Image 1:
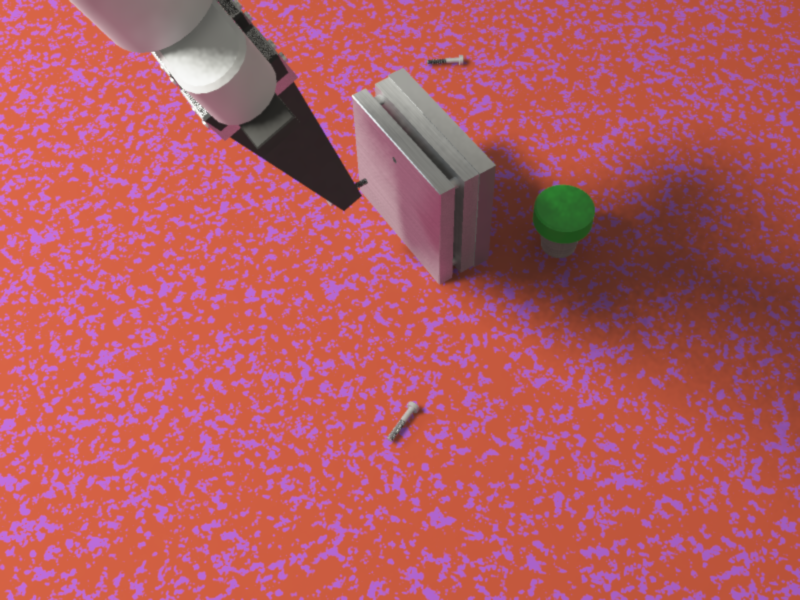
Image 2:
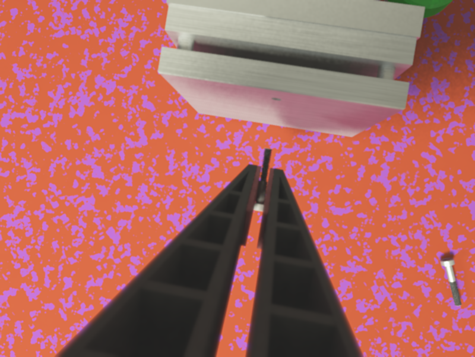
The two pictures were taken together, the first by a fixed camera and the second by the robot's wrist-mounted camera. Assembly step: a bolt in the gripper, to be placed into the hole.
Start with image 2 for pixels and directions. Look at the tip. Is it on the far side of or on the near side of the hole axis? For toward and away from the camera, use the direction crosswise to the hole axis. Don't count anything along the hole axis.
far side
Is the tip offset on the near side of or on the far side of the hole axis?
far side
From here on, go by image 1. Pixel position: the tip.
[366, 180]
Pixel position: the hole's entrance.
[394, 160]
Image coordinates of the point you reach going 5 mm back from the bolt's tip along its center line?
[357, 185]
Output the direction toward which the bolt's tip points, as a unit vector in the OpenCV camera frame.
[0.83, -0.48, 0.29]
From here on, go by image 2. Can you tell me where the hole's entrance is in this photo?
[276, 99]
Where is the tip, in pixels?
[268, 148]
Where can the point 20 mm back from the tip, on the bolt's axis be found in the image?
[258, 208]
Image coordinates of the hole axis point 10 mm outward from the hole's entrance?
[271, 129]
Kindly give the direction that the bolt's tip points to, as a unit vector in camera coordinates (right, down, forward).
[0.16, -0.99, 0.00]
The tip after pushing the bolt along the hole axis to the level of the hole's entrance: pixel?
[276, 101]
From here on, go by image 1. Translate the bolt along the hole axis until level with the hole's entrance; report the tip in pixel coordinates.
[394, 165]
